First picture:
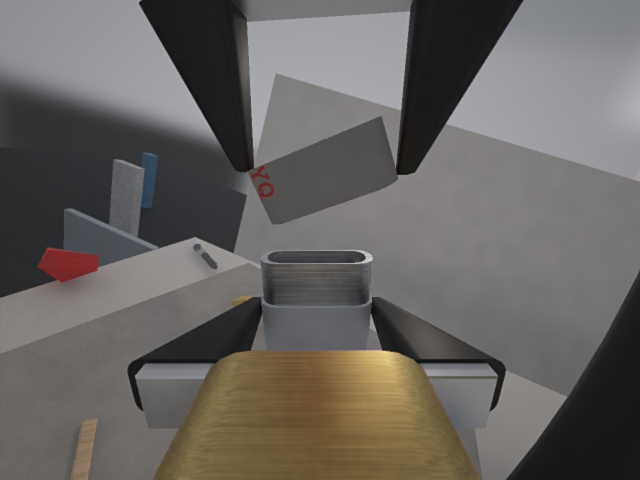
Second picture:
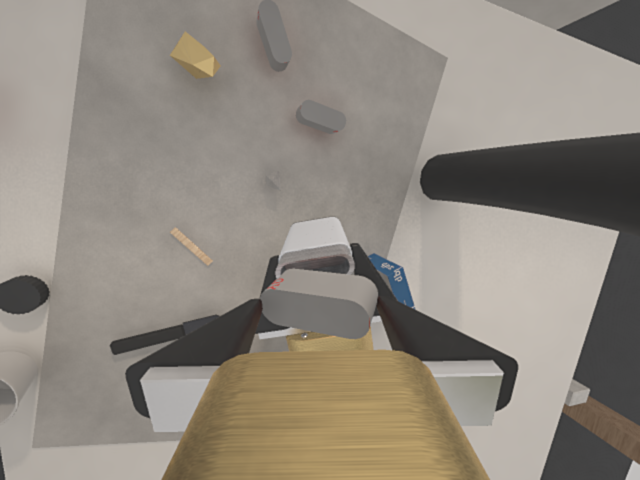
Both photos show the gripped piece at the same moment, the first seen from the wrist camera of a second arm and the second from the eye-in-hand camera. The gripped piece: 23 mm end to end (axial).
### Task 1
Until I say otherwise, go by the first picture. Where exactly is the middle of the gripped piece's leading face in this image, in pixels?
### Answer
(331, 200)
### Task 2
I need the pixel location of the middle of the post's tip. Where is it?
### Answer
(316, 256)
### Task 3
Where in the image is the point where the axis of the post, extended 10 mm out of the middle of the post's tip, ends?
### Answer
(316, 235)
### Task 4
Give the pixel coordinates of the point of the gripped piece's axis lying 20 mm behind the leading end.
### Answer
(314, 153)
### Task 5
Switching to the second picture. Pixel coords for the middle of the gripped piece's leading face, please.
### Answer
(326, 288)
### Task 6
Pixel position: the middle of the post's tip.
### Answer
(314, 270)
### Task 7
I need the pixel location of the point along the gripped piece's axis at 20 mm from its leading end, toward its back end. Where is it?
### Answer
(313, 309)
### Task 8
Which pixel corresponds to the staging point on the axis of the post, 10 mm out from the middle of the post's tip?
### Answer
(314, 276)
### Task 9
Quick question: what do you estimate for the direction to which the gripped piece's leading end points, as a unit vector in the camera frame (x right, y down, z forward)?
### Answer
[0.35, -0.35, 0.87]
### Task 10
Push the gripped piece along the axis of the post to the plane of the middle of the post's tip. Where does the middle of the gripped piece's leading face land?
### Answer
(325, 270)
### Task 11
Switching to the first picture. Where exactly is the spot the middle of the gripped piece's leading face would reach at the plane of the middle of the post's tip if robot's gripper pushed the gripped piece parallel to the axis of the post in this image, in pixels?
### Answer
(330, 257)
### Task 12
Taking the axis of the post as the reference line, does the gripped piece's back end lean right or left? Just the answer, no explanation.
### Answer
Left
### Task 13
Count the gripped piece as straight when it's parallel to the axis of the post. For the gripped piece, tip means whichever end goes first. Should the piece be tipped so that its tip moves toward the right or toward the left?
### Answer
Its tip should move toward the left.
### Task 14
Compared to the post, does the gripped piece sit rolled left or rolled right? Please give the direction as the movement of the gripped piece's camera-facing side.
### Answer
Left
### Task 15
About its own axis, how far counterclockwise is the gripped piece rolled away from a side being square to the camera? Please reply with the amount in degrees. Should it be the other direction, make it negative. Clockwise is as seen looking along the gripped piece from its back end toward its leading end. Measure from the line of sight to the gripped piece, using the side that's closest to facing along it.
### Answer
-8
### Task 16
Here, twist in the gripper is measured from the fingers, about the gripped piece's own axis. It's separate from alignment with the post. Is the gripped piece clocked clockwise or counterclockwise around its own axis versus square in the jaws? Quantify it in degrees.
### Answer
Counterclockwise, 2°
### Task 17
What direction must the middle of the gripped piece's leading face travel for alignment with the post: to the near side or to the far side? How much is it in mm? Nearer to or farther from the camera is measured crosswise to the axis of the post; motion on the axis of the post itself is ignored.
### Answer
Far side, 1 mm
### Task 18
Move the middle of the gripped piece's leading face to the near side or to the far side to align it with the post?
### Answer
Far side
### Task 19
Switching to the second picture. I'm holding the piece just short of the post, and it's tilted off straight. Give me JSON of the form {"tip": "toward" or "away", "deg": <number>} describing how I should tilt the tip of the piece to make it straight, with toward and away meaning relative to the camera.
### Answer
{"tip": "away", "deg": 4}
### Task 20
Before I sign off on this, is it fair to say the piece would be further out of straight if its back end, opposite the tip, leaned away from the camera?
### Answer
Yes
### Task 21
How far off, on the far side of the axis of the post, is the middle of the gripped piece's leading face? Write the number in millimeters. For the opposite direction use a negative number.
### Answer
1
